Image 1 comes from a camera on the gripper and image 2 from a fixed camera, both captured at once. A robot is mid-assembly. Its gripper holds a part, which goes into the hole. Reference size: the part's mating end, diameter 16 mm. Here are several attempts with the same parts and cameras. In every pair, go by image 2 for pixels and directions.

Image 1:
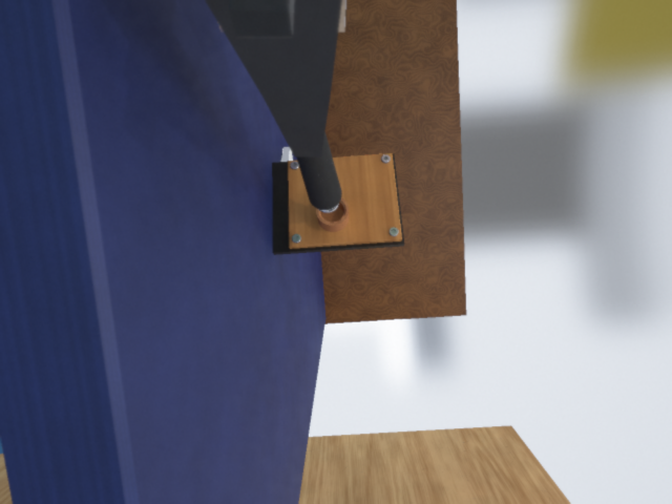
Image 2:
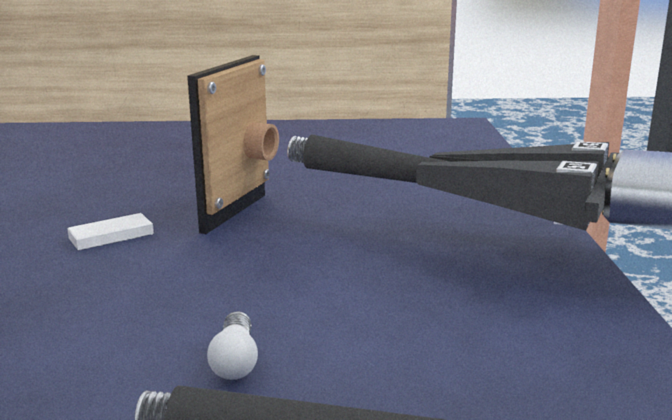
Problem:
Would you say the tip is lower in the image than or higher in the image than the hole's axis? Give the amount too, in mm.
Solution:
2.1 mm lower
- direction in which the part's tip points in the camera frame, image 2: [-0.93, -0.18, 0.33]

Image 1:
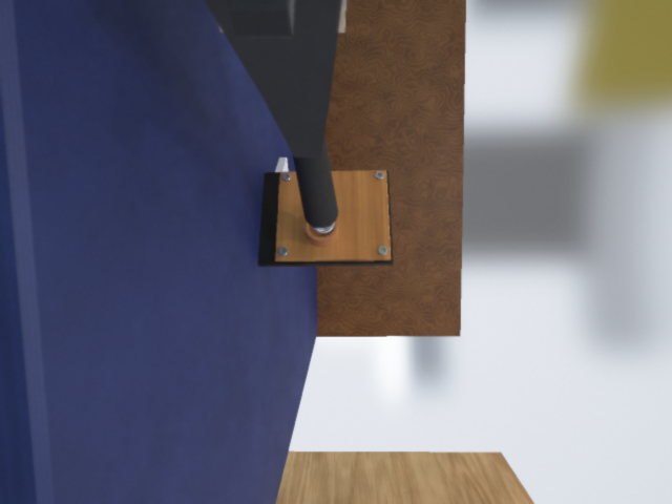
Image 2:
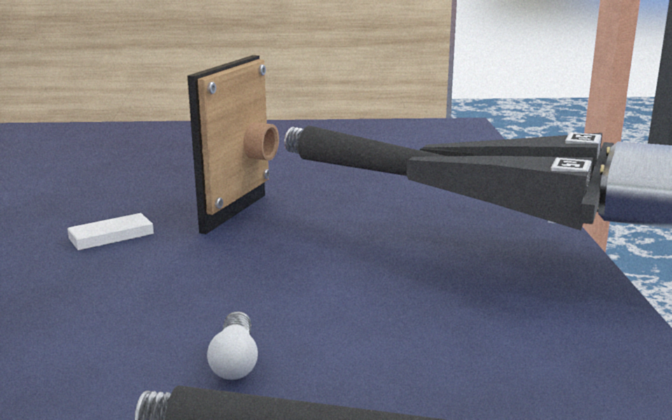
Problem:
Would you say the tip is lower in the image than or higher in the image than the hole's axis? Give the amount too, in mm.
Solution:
3.3 mm higher
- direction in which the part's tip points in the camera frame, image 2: [-0.87, -0.20, 0.44]

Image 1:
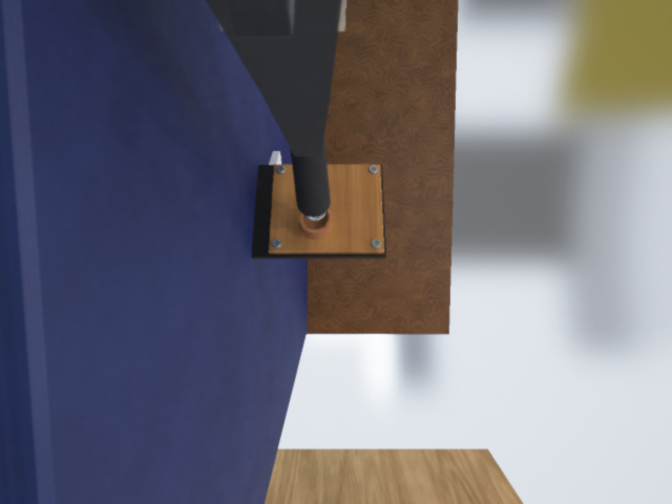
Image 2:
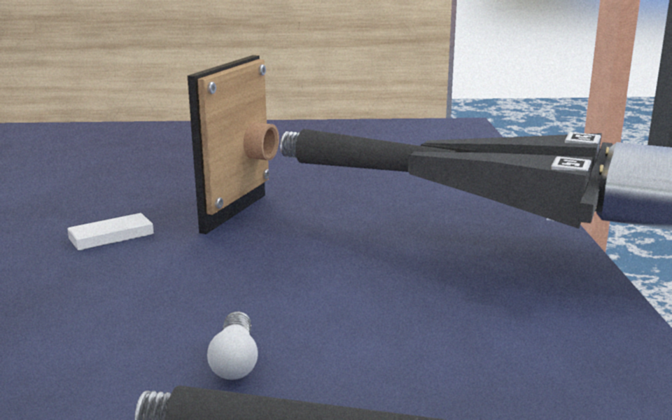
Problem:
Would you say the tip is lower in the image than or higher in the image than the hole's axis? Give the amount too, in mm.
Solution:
0.1 mm higher
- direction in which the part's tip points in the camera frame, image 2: [-0.92, -0.14, 0.37]

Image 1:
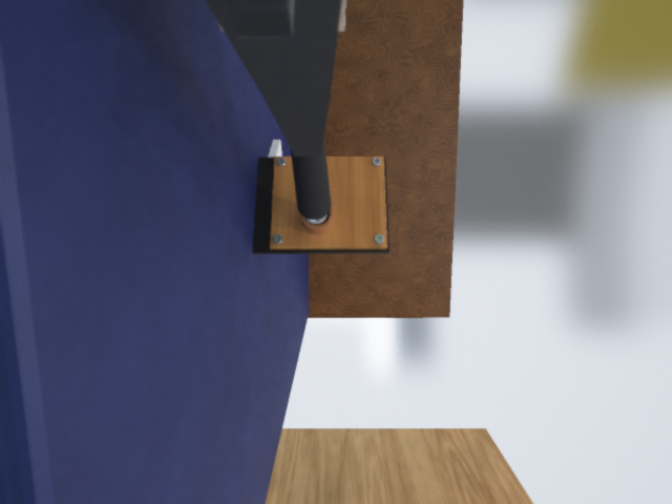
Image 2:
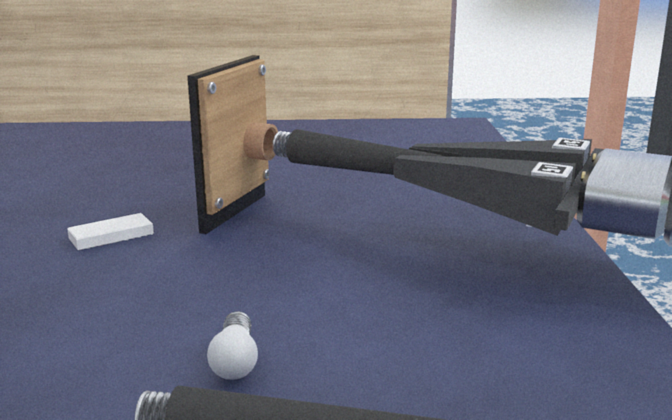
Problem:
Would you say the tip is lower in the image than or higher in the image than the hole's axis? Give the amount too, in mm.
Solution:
0.1 mm lower
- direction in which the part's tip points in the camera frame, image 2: [-0.88, -0.17, 0.44]
